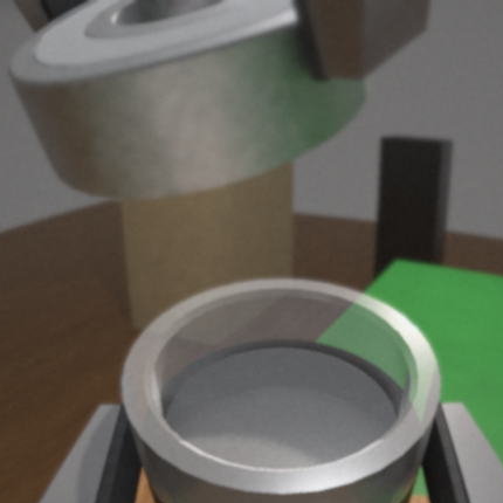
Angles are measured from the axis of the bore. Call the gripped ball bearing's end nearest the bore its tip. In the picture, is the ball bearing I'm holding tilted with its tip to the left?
No
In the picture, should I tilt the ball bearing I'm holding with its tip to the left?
Yes
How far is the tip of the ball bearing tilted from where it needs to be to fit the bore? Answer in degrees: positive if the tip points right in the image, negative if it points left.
+10°
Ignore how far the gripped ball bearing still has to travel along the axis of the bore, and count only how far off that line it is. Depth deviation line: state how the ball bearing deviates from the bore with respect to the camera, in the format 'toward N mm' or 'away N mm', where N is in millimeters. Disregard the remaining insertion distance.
away 3.0 mm
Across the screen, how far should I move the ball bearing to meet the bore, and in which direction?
7.9 mm to the right
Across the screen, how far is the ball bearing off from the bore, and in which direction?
7.9 mm to the left
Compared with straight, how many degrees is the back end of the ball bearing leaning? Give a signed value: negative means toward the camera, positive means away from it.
-15°
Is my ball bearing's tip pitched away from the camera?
Yes.
